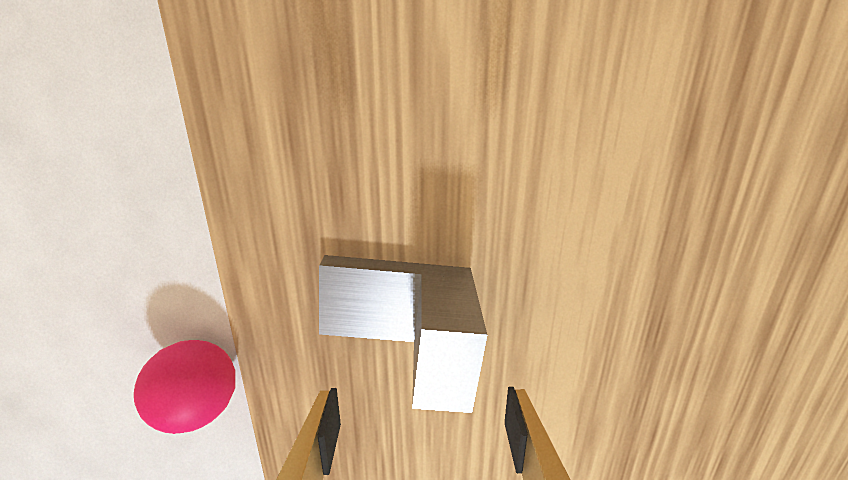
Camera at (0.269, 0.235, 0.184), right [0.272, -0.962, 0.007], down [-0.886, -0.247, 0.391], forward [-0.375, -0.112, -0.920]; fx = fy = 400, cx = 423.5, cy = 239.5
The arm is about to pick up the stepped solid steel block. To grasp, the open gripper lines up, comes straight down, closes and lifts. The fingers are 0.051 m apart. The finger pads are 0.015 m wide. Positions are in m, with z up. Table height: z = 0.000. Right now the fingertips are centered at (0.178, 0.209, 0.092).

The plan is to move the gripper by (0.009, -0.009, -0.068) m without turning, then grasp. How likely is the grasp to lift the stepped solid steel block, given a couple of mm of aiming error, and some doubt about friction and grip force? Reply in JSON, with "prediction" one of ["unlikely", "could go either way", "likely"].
{"prediction": "could go either way"}

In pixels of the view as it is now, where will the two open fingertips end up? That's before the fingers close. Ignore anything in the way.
(390, 280) and (501, 280)

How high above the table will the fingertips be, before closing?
0.023 m

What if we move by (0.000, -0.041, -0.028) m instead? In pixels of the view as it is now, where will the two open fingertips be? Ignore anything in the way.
(457, 370) and (591, 369)

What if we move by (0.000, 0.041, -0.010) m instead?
(217, 354) and (378, 353)

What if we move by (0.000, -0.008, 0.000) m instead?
(366, 411) and (531, 410)
